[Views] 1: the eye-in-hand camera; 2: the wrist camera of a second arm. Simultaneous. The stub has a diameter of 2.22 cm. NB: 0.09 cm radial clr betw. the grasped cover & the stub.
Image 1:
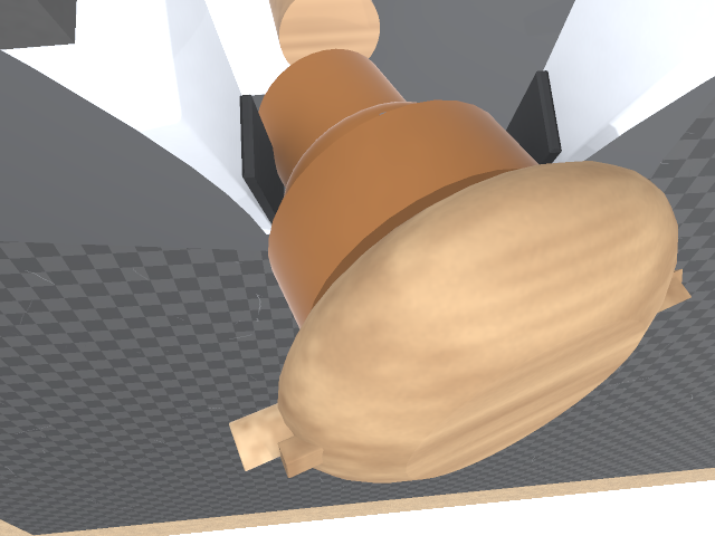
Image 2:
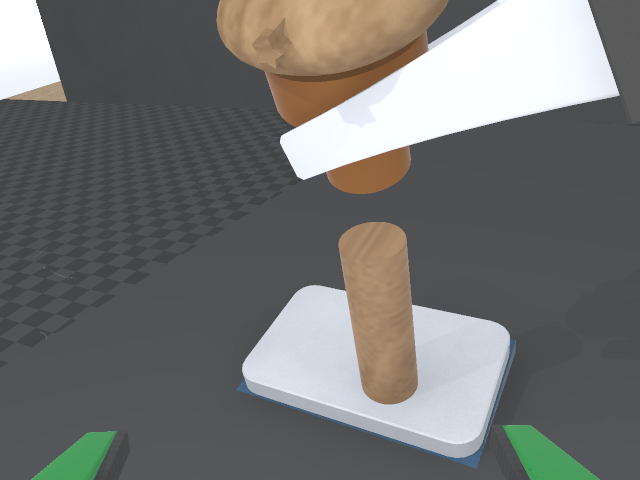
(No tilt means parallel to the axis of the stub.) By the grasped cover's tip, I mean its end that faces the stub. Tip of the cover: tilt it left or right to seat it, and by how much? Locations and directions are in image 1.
Right by 12°
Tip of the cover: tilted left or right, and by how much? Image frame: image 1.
Left by 12°
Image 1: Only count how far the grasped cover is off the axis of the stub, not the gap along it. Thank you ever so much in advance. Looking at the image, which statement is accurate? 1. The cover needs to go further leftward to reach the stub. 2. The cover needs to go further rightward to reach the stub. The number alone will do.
2
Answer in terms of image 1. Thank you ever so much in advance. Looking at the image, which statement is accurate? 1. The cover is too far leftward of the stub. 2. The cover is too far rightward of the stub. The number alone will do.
1
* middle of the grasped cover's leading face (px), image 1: (322, 113)
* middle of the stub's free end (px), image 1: (330, 35)
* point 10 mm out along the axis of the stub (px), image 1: (339, 61)
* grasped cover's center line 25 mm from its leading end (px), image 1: (382, 199)
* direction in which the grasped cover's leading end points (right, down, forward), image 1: [-0.43, -0.72, 0.54]
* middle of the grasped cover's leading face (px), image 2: (368, 165)
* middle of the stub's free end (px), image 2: (372, 240)
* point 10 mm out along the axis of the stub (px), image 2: (368, 215)
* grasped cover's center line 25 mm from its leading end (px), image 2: (353, 97)
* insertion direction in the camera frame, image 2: [0.16, 0.81, 0.57]
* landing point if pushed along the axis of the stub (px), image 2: (375, 229)
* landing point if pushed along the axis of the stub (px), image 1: (302, 42)
